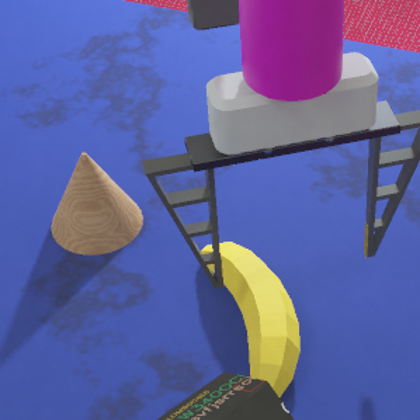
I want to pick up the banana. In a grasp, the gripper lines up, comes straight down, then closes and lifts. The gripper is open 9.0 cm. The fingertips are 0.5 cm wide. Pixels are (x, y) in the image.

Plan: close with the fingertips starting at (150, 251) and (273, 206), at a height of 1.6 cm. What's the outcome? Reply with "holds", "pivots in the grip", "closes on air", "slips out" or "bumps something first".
closes on air
